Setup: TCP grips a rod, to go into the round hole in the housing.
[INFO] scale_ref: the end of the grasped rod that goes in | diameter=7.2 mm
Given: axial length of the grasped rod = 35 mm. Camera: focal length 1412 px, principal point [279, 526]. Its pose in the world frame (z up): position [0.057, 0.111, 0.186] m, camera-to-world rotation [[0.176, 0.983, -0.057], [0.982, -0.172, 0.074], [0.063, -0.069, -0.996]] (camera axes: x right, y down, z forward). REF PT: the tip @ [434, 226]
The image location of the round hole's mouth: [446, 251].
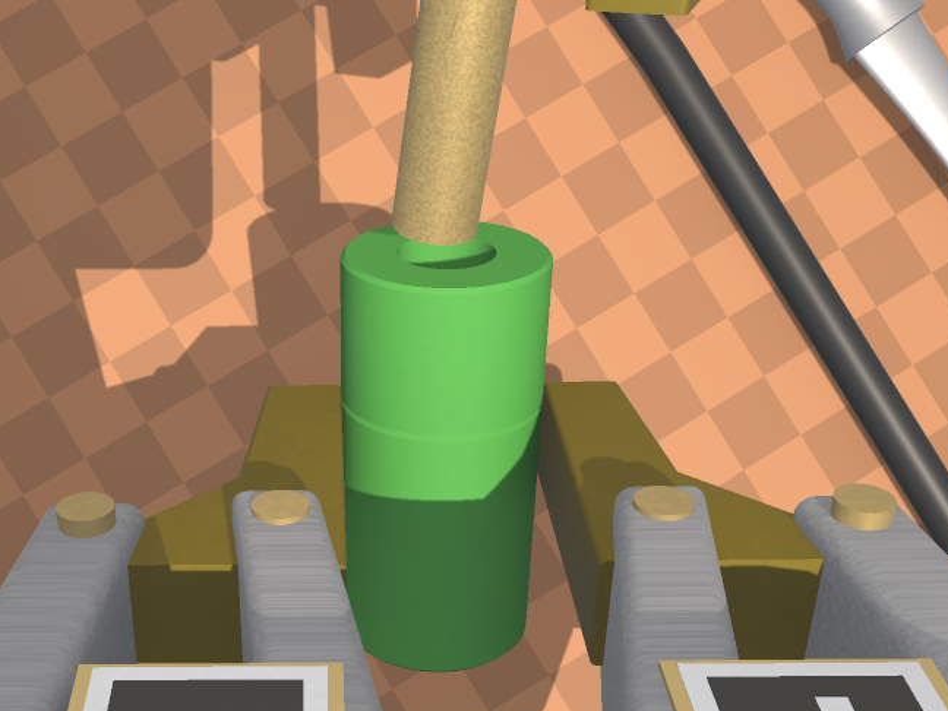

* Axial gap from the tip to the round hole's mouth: 5 mm
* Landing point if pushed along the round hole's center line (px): [432, 285]
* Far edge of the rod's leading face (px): [435, 208]
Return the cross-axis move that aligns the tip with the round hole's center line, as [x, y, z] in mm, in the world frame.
[-4.3, 3.3, -6.8]
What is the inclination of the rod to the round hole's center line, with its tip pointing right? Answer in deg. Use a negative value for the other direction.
-6
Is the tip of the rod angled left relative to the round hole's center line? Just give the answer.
Yes
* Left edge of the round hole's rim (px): [395, 251]
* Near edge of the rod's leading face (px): [432, 244]
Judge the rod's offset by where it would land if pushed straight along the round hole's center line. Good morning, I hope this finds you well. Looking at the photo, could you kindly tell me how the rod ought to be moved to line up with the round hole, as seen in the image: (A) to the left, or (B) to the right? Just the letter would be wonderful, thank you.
B
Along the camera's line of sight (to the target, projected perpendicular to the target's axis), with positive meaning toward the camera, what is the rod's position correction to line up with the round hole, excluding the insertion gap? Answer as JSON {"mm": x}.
{"mm": -9}
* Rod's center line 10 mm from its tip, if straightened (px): [437, 104]
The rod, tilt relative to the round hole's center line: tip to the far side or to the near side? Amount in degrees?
Far side, 6°
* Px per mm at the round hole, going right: 11.1
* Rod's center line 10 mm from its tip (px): [451, 109]
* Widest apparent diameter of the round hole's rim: 101 px
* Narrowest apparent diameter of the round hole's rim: 34 px
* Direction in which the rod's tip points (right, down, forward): [-0.07, 0.80, 0.60]
